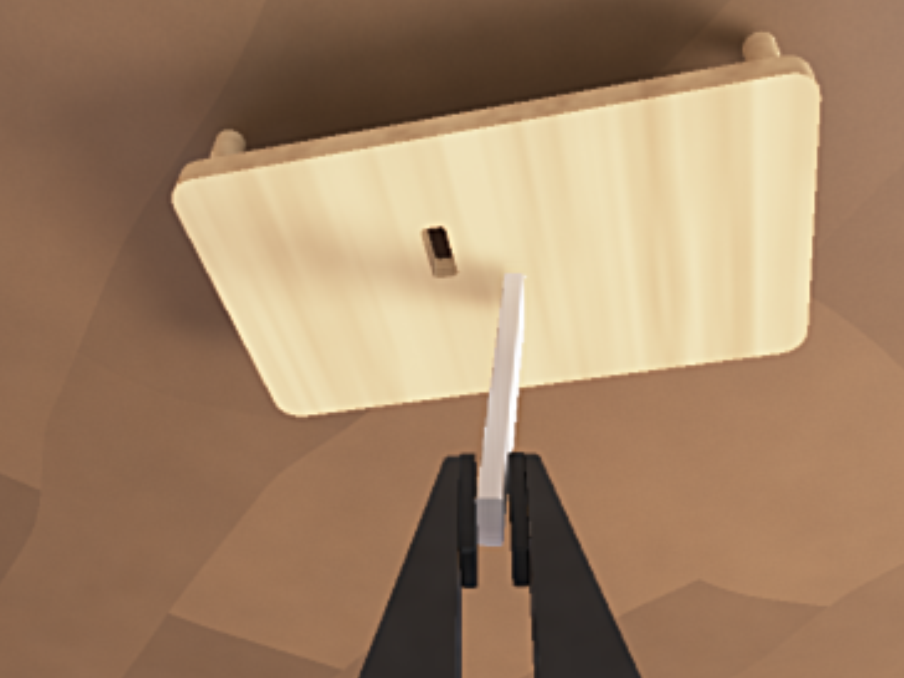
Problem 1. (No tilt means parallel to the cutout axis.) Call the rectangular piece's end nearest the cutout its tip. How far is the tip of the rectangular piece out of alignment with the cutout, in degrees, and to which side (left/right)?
4 degrees, right
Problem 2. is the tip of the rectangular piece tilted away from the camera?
yes
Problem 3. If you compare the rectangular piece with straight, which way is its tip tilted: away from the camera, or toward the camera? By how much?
Away from the camera, 4 degrees
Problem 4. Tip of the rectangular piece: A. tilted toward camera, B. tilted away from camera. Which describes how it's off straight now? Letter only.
B
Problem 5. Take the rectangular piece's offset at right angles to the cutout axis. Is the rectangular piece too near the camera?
No
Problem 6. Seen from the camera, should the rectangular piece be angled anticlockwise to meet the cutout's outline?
Yes
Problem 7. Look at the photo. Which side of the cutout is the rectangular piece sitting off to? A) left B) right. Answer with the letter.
B
